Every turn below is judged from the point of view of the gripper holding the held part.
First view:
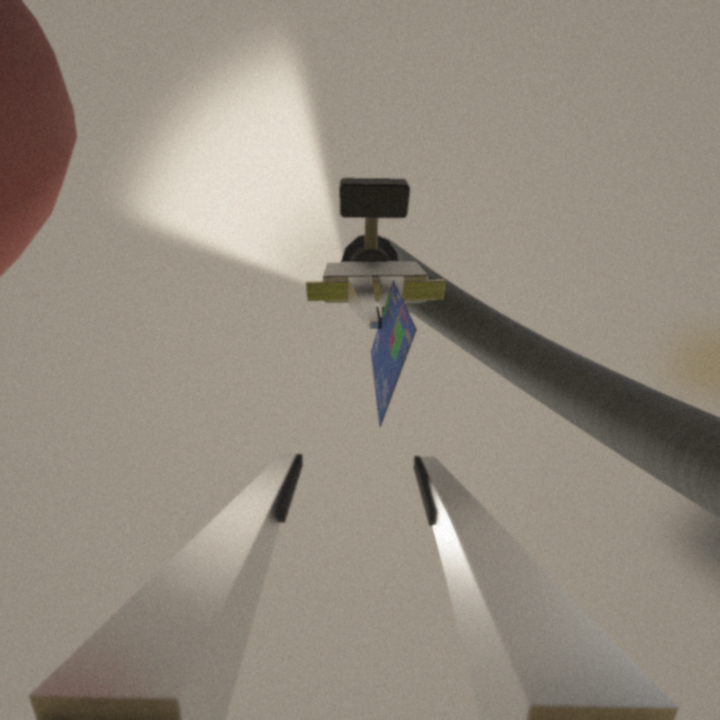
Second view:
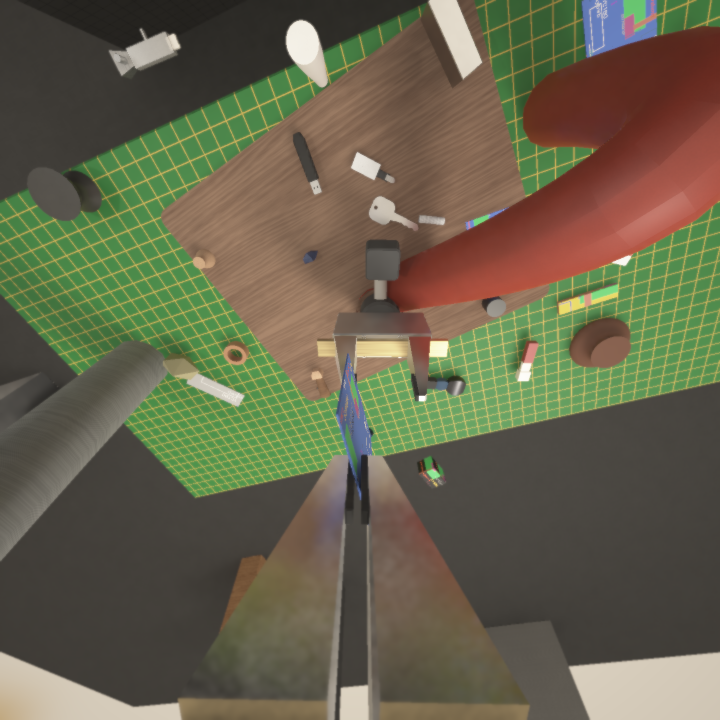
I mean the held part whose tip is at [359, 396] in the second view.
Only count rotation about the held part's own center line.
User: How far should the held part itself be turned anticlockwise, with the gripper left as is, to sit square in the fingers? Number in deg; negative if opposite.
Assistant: -15

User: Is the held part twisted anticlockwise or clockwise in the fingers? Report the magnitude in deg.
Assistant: Anticlockwise, 15 degrees

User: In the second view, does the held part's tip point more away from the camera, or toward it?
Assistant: Away
